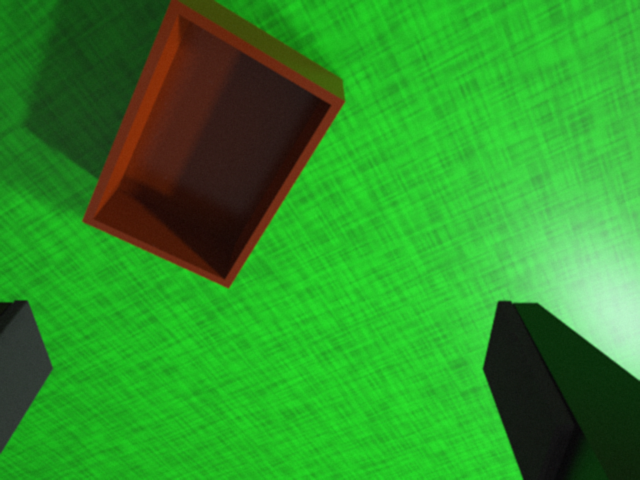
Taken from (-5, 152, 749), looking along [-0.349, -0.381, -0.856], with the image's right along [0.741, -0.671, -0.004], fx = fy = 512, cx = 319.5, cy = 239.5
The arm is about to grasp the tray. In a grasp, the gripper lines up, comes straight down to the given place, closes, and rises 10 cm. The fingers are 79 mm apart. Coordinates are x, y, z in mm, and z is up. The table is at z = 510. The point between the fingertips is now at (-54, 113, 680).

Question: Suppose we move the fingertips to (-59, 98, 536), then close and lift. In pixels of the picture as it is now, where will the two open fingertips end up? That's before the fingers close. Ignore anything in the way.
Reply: (223, 136) and (405, 136)

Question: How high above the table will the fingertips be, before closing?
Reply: 26 mm

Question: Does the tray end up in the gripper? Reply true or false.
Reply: true

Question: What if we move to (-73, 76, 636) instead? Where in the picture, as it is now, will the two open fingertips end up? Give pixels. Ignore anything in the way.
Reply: (188, 337) and (461, 338)

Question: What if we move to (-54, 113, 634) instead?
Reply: (127, 212) and (438, 212)

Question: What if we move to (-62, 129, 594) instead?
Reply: (113, 135) and (365, 135)
